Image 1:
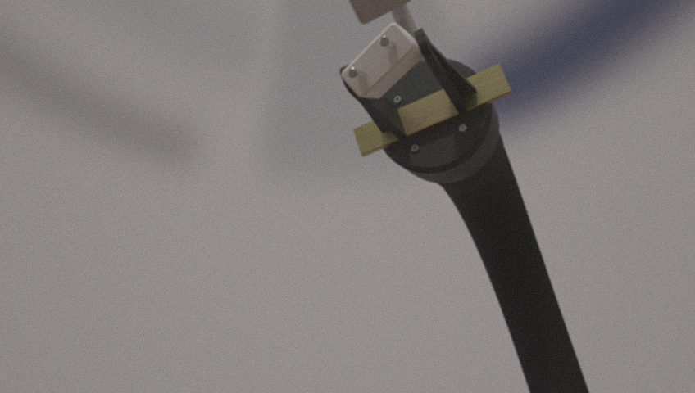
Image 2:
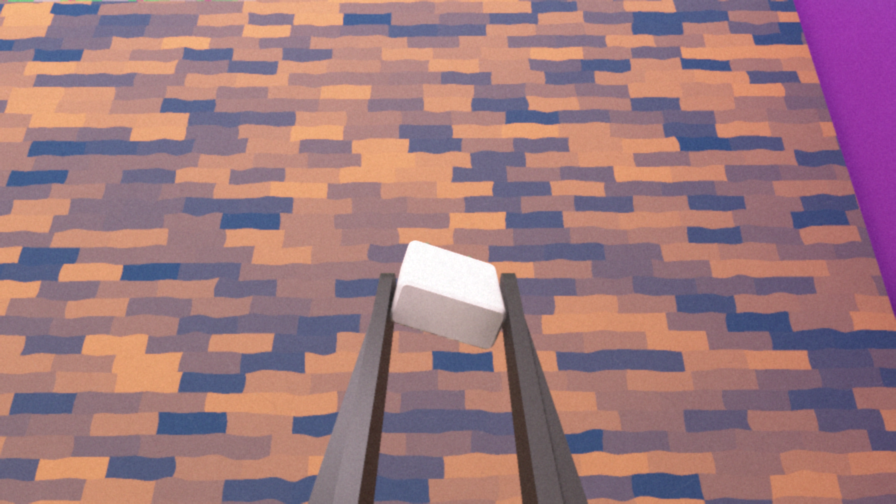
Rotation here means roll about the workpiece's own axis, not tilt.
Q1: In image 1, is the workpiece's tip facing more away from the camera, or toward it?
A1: Toward
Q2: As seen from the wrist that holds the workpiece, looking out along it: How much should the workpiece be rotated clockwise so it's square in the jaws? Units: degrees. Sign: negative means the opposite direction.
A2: -19
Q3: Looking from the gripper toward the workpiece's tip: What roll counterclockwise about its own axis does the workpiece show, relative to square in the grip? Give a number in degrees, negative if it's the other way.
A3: -19
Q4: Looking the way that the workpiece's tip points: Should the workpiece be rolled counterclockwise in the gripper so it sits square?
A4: Yes
